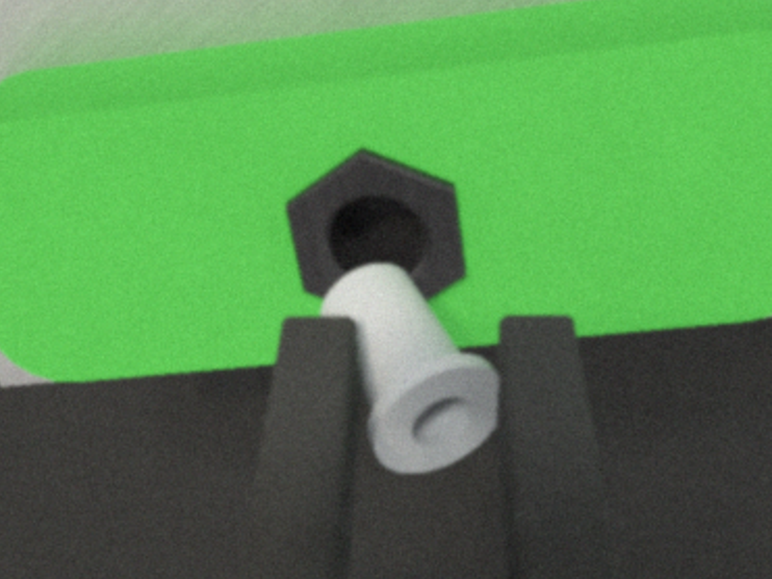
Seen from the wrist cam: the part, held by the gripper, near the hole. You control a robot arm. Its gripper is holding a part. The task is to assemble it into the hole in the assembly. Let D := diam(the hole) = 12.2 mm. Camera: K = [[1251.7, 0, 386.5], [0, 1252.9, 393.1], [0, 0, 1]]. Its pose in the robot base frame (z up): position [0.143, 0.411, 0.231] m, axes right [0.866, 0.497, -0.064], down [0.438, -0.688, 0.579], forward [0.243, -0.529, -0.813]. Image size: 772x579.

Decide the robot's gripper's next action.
Tilt the part's back end 29 deg to the left and 8 deg toward the viewer, pivoting on its tip. Move the part 3 mm toward the viewer. Then push it straight in.
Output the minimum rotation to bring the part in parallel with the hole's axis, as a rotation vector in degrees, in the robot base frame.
[4, -30, 0]
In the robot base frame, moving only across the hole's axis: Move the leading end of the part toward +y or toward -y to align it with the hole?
+y
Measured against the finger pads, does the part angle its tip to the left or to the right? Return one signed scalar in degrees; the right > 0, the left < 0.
-25
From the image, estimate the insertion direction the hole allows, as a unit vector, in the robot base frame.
[0.00, 0.00, -1.00]
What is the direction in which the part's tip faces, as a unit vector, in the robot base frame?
[-0.50, -0.07, -0.87]
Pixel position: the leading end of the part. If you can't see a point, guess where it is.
(366,303)
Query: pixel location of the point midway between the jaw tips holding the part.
(427,363)
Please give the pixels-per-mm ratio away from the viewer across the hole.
7.1
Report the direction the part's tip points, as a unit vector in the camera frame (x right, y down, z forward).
[-0.41, -0.67, 0.62]
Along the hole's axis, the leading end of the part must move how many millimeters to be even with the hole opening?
10 mm
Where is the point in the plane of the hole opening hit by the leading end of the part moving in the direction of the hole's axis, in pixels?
(372,262)
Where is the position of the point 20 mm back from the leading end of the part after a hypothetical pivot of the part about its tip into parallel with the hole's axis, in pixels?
(351,402)
